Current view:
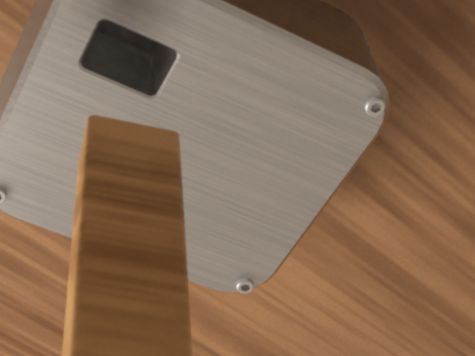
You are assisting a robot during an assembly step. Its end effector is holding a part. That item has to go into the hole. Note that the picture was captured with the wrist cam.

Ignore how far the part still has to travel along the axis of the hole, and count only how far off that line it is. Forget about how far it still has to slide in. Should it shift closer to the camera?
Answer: Yes
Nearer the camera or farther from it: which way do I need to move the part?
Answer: Nearer the camera.
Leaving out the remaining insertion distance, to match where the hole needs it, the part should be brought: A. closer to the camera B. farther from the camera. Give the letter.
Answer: A
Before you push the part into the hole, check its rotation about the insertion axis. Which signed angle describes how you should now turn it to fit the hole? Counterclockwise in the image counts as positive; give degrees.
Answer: -12.9°
